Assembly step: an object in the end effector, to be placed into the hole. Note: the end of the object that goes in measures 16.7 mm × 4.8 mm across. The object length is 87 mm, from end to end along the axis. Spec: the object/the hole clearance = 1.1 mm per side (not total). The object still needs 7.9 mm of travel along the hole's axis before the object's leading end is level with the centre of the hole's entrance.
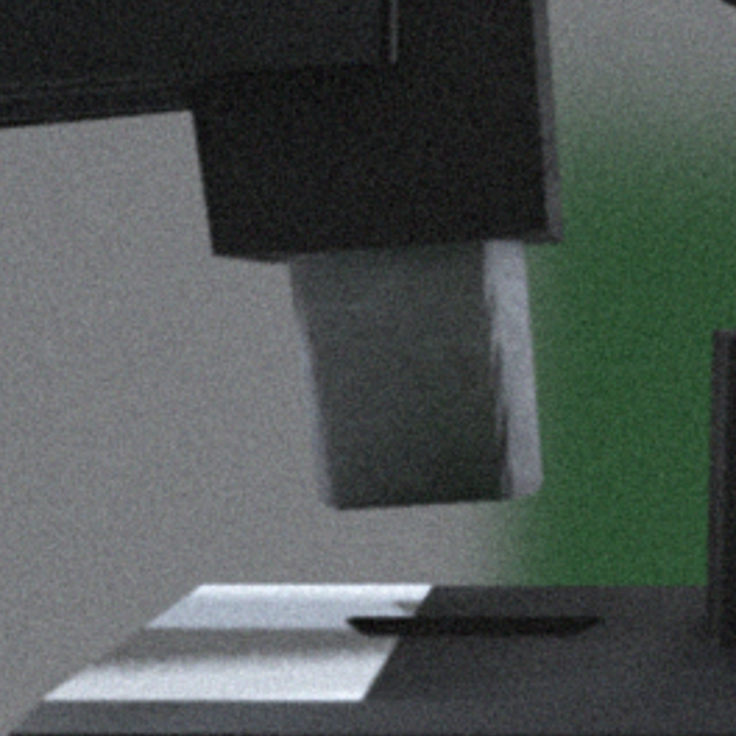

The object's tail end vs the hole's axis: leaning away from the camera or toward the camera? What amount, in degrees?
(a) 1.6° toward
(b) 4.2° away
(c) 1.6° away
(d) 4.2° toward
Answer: c

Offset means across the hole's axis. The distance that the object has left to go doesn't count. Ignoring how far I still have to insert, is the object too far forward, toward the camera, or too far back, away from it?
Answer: It's too far back.

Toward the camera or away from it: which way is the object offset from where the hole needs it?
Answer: Away

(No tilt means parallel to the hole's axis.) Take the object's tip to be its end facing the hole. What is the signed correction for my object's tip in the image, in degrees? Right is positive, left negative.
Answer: -3.5°

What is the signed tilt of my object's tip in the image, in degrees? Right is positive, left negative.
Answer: 3.5°
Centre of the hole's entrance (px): [472, 626]
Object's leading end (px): [426, 502]
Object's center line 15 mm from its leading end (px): [403, 282]
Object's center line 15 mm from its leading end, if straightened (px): [416, 281]
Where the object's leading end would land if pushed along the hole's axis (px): [431, 609]
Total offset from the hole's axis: 6.7 mm
